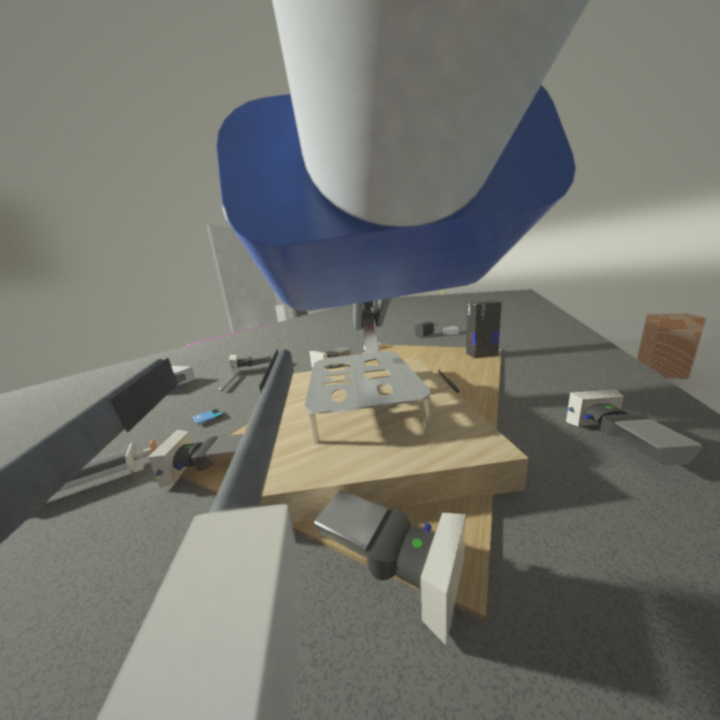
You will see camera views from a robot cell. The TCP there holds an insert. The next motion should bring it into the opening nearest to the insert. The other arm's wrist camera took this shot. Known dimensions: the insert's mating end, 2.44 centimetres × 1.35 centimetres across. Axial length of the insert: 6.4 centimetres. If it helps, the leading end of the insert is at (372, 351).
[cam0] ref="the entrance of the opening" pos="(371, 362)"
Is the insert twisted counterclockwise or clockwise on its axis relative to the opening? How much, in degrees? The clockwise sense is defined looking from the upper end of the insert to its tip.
6° clockwise

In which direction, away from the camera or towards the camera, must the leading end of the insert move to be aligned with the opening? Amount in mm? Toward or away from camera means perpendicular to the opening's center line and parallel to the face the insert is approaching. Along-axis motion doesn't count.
Hard to tell from this view: probably between 6 mm towards and 8 mm away. A closer look or another angle would help.

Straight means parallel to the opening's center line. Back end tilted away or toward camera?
away

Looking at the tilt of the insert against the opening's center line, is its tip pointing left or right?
Right

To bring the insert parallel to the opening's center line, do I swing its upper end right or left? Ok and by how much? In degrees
4° right

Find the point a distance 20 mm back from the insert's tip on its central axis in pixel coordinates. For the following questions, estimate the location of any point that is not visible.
(369, 331)

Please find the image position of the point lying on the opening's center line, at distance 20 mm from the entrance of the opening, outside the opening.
(370, 343)

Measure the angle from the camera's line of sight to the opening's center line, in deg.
72

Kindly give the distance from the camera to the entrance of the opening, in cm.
27.2 cm

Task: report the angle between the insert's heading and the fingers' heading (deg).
68

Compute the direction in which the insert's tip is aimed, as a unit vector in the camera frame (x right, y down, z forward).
[0.16, 0.97, 0.21]

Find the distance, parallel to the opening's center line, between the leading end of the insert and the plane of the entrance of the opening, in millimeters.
12 mm

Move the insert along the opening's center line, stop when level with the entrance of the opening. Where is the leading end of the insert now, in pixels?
(373, 362)

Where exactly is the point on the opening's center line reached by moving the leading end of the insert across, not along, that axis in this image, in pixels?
(370, 351)
